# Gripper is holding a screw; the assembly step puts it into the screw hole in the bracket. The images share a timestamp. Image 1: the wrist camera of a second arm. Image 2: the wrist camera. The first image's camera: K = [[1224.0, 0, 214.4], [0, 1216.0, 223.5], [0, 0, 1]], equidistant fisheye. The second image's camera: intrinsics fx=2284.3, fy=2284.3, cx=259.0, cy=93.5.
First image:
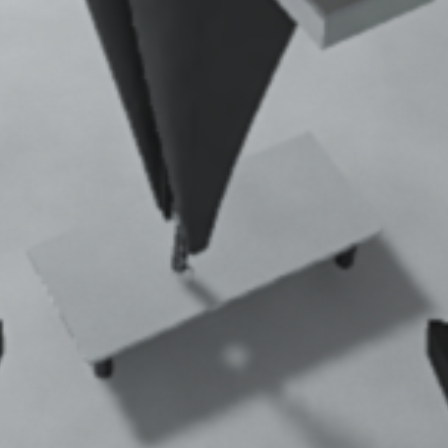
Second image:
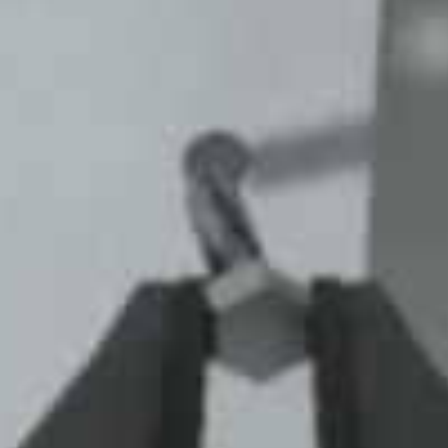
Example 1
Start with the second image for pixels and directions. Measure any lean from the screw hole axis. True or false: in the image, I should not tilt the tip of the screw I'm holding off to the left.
True

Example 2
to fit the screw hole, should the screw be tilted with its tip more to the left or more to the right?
right

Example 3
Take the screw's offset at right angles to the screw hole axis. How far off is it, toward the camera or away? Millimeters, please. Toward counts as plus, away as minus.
-1.2 mm

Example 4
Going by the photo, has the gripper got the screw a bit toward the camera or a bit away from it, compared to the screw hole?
A bit away from the camera, 1.2 mm.
